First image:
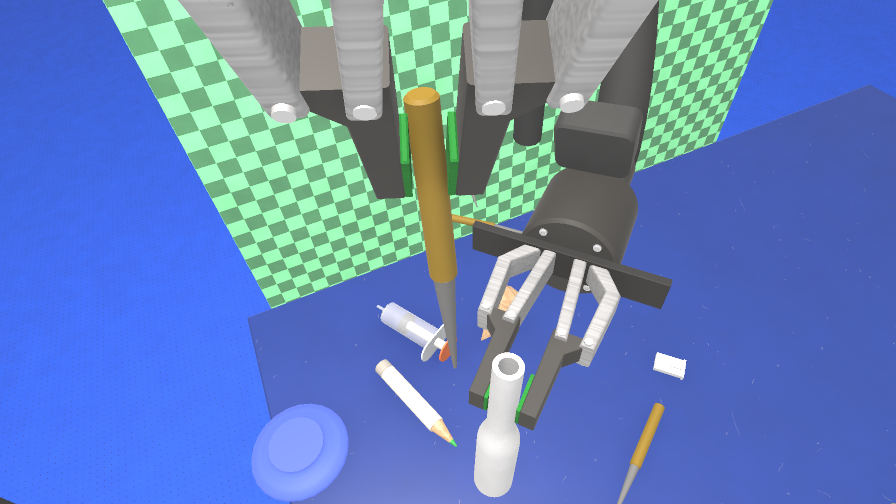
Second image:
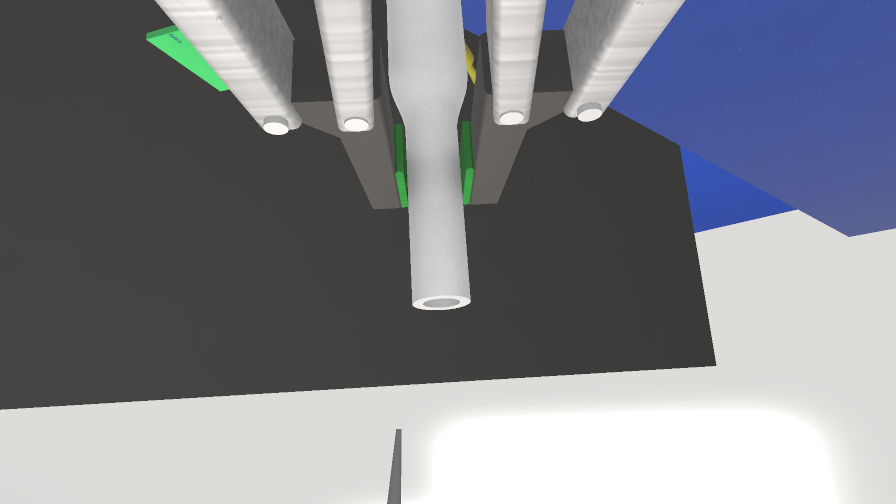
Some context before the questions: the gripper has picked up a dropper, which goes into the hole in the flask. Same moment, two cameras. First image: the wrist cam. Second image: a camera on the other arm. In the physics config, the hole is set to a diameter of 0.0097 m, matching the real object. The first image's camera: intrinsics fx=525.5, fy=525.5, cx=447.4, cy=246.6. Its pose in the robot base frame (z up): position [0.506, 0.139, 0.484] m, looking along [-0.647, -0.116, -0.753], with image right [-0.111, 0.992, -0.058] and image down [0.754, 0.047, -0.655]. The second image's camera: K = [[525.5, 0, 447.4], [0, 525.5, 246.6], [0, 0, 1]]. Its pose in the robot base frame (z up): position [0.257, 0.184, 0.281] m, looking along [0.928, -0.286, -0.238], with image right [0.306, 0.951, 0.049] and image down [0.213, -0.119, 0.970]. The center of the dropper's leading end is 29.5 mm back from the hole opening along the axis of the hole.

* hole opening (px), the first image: [508, 366]
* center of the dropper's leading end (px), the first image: [455, 366]
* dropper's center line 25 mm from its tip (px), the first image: [450, 325]
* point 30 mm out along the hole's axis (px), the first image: [514, 325]
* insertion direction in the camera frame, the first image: [0.00, 0.73, 0.69]
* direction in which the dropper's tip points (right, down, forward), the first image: [0.08, 0.75, 0.65]
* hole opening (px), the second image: [441, 303]
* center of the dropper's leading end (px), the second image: [398, 428]
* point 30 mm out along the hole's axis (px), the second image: [448, 424]
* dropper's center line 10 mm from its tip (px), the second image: [396, 466]
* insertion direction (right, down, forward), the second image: [-0.06, -0.94, 0.34]
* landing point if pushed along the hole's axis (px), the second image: [395, 328]
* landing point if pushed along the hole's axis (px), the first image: [454, 405]
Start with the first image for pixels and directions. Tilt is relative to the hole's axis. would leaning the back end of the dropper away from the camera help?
no
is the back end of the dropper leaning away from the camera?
yes
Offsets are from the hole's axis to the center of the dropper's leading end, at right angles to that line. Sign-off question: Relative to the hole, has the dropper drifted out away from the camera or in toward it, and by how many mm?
In toward the camera, 23 mm
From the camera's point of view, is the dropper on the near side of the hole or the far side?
The near side.
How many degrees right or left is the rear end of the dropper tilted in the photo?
5° left.
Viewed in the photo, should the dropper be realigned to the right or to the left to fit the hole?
Right
